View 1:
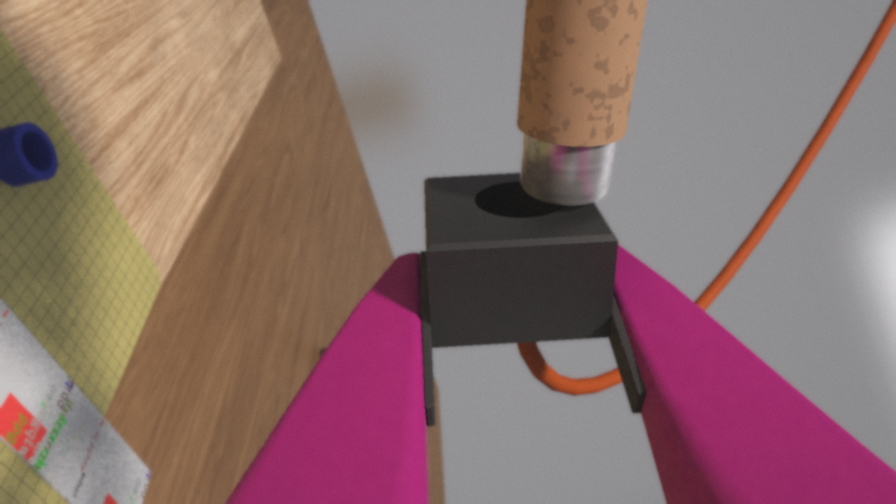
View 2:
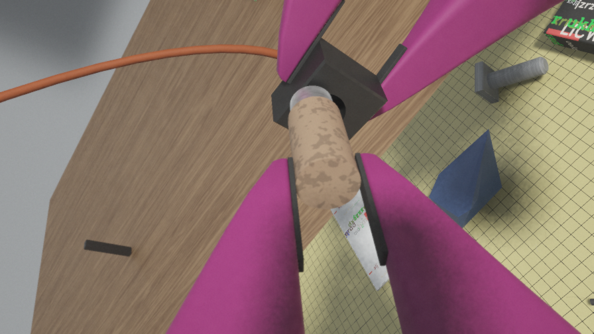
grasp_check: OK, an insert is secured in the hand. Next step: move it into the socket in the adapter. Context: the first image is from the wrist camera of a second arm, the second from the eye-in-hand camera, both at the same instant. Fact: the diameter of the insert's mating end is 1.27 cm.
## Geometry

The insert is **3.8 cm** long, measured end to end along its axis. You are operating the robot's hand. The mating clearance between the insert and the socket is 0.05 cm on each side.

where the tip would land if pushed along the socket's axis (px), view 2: (310, 100)
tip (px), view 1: (563, 186)
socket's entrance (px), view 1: (520, 198)
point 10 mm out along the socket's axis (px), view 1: (521, 133)
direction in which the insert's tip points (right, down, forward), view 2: [-0.08, -0.60, 0.80]
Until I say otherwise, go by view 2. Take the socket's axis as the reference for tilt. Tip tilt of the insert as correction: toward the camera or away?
As correction, the tip should be tilted 5° toward the camera.
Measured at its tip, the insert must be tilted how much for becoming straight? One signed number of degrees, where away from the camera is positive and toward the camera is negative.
-5°
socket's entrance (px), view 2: (323, 112)
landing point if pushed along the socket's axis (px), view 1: (563, 199)
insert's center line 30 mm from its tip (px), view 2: (323, 164)
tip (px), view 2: (311, 104)
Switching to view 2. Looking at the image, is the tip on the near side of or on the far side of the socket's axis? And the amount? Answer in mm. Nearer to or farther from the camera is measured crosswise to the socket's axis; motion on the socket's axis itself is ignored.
near side, 5 mm
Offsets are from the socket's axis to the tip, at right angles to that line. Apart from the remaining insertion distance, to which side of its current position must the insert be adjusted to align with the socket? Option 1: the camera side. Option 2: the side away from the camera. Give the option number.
2
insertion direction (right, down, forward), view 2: [-0.09, -0.66, 0.75]
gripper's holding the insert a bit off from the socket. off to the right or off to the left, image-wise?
to the left
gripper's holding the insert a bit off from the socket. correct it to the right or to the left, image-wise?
to the right
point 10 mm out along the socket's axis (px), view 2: (328, 132)
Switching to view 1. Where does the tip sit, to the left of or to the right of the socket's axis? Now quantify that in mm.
right, 6 mm
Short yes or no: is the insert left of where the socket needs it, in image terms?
No
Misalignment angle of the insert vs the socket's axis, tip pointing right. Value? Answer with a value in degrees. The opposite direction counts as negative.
-4
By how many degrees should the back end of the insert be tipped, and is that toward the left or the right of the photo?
4°, toward the left.
